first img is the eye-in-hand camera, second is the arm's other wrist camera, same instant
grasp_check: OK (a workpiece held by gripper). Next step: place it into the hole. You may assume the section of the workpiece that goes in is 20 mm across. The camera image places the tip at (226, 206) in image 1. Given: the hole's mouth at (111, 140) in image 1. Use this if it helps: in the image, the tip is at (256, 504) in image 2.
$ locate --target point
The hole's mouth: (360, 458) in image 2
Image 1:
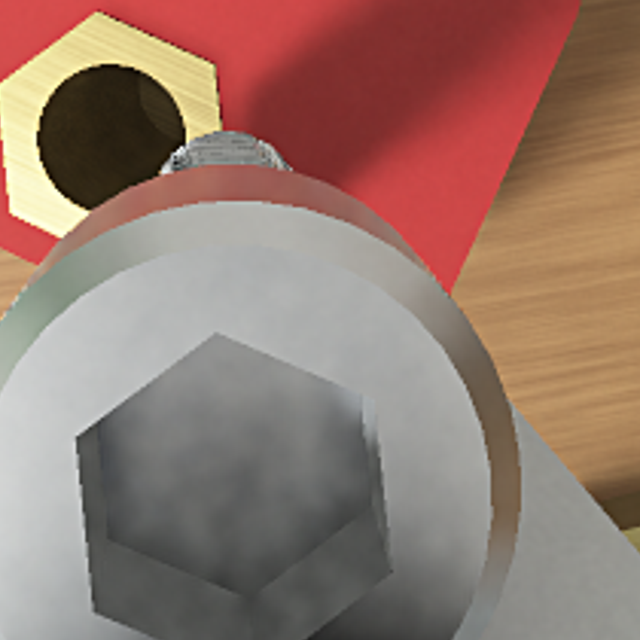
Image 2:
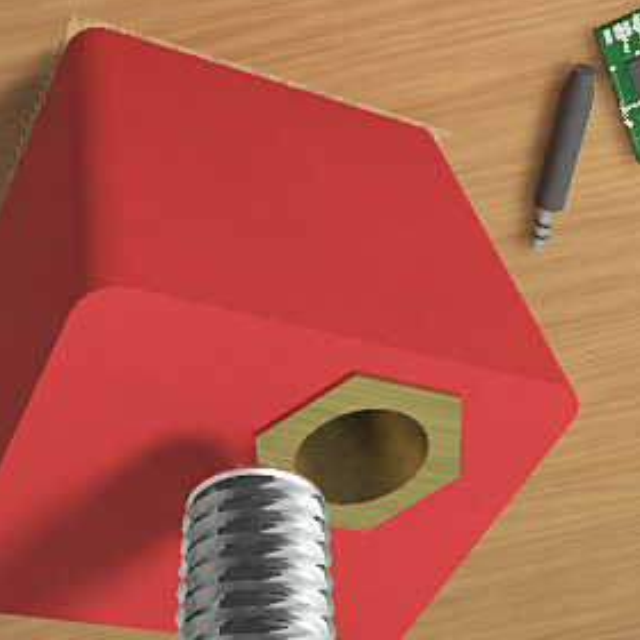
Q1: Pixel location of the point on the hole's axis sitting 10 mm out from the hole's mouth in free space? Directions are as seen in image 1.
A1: (92, 151)

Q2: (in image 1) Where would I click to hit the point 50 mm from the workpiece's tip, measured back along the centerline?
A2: (228, 281)

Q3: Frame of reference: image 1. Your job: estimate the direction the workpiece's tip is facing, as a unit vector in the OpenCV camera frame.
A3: [-0.06, 0.03, 1.00]

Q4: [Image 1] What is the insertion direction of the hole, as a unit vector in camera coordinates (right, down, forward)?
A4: [0.11, -0.04, 0.99]

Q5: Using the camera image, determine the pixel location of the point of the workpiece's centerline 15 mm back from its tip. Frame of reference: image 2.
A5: (255, 611)

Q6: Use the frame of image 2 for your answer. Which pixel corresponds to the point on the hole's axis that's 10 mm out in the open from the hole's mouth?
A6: (378, 514)

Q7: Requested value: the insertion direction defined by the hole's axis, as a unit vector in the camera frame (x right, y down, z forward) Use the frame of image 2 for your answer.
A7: [-0.16, -0.51, 0.84]

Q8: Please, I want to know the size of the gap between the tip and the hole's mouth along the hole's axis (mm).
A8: 10.7 mm

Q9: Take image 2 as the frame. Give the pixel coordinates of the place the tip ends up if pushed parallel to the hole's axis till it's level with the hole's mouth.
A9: (244, 442)

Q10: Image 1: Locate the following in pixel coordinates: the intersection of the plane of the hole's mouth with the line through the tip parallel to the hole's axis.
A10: (239, 190)

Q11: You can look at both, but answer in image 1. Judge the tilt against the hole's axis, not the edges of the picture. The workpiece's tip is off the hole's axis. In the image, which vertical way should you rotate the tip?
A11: Up

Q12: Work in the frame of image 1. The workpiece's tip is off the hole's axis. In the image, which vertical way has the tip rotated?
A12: Down

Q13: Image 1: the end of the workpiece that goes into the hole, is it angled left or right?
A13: left

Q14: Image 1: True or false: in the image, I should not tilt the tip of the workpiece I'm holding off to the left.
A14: True

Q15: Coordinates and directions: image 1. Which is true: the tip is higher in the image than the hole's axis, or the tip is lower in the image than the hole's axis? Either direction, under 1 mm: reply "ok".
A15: lower

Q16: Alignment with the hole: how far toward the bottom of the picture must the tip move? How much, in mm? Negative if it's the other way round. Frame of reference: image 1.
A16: -6.6
